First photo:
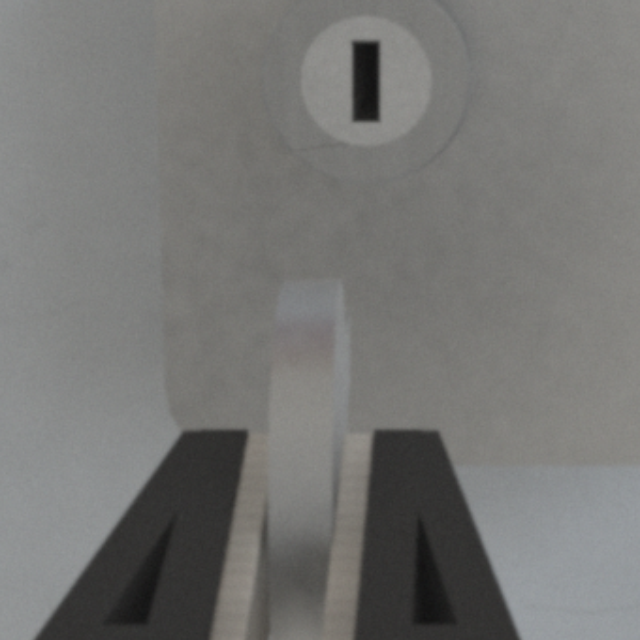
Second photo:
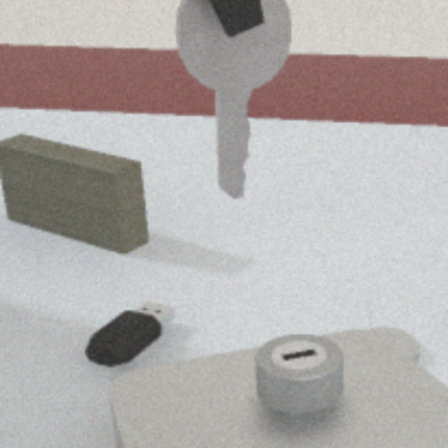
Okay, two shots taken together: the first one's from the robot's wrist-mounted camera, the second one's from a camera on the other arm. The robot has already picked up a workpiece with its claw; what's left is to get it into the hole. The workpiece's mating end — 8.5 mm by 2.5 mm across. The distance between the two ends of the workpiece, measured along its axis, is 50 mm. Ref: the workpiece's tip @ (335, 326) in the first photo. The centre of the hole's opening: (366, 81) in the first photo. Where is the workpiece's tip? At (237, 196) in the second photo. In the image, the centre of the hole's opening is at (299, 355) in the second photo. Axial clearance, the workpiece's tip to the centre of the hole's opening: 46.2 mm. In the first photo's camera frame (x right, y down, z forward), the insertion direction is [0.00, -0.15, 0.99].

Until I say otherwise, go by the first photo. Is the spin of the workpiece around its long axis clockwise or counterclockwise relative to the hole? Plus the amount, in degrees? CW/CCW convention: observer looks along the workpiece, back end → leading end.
0.0 deg
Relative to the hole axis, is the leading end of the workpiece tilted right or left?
left
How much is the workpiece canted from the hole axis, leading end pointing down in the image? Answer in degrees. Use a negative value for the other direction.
1.6
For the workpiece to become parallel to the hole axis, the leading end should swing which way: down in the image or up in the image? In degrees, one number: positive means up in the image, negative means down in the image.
1.6
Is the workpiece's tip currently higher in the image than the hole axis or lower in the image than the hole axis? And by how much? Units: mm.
14 mm lower
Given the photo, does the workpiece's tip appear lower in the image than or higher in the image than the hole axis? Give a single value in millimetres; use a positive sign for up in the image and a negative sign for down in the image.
-14
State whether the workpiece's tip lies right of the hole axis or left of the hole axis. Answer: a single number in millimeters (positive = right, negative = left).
0
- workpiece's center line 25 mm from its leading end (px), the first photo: (321, 419)
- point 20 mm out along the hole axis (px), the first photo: (353, 109)
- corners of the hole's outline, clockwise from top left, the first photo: (351, 40), (380, 40), (380, 122), (352, 122)
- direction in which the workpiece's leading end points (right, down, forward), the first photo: [-0.04, -0.12, 0.99]
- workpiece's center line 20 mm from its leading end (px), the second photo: (235, 113)
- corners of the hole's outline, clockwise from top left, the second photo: (280, 355), (313, 349), (317, 354), (284, 361)
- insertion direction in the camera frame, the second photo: [0.01, 0.88, 0.47]
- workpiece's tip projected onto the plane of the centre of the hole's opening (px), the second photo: (246, 365)
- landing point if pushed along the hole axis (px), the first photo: (368, 208)
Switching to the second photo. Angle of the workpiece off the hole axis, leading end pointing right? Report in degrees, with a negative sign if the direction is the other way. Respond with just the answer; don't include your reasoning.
-2.2
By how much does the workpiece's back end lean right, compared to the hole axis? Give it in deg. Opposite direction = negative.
2.2
